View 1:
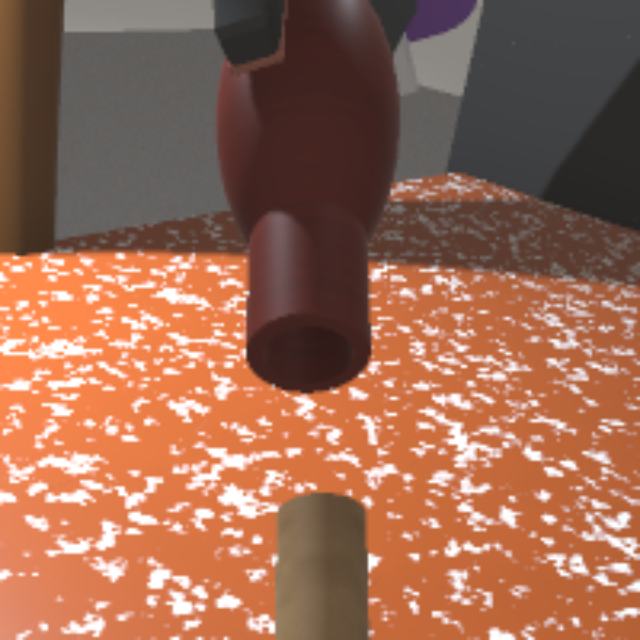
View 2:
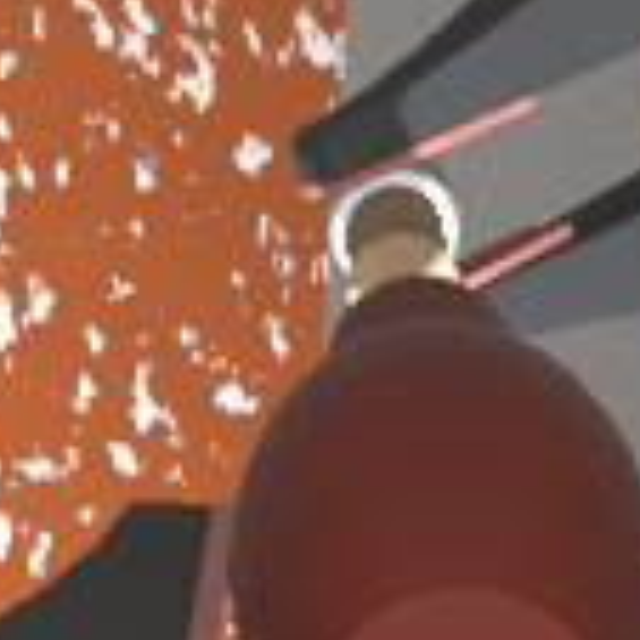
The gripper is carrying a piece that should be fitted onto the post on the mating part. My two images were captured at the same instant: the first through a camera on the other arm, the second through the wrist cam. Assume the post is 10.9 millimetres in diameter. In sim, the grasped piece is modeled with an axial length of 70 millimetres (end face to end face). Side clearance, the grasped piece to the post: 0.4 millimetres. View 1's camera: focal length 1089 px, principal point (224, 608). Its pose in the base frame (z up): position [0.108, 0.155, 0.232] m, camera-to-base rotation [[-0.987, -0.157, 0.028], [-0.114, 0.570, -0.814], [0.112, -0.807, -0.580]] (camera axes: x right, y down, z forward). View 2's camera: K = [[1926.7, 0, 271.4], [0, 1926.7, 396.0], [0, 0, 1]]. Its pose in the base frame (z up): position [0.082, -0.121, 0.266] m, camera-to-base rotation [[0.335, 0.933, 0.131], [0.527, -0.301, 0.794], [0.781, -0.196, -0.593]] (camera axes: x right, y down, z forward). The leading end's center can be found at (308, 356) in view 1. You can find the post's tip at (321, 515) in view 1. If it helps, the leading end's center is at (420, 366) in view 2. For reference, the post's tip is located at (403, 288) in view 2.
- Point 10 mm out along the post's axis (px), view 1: (321, 446)
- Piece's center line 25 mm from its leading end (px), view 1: (307, 214)
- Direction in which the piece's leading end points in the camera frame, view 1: [-0.03, 0.90, -0.43]
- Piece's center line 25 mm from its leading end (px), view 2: (431, 457)
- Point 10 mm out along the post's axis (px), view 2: (407, 311)
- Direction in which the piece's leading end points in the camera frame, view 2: [0.04, -0.28, 0.96]
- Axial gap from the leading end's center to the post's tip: 23.9 mm
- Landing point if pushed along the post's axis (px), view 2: (409, 303)
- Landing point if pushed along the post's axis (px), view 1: (307, 514)
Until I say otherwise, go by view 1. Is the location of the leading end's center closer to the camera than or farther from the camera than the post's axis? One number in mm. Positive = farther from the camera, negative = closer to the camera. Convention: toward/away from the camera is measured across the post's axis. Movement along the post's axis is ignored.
-0.3
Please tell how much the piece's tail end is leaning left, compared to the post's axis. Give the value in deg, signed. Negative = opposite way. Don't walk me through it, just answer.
0
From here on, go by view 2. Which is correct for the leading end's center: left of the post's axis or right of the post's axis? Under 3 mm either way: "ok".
ok
